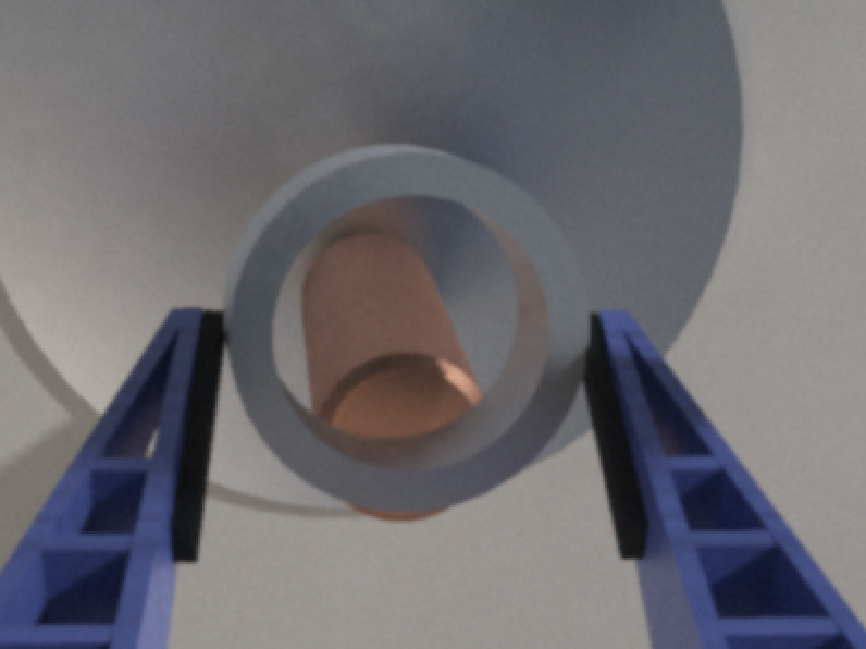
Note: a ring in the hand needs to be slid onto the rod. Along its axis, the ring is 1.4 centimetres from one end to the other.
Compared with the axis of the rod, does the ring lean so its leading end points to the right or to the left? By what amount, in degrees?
5° left
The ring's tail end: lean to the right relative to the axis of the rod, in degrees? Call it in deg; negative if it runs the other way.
+5
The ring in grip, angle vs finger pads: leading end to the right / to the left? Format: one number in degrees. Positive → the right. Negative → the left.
-6
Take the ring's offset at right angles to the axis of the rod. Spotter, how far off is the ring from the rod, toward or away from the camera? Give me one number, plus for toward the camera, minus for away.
+16.1 mm
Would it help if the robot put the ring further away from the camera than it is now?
Yes
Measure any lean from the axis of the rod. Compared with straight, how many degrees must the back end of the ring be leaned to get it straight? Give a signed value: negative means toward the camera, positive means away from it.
+5°
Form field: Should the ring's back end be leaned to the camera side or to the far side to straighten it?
The back end should be leaned 5° to the far side.
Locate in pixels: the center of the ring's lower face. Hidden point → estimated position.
[392, 312]
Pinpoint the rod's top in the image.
[405, 442]
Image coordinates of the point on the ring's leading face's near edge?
[346, 151]
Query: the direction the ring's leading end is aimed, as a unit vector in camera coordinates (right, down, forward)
[-0.20, -0.13, 0.97]
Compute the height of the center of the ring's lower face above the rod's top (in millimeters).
7.5
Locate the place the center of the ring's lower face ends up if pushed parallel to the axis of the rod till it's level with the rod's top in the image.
[386, 294]
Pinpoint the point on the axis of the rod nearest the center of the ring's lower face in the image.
[411, 465]
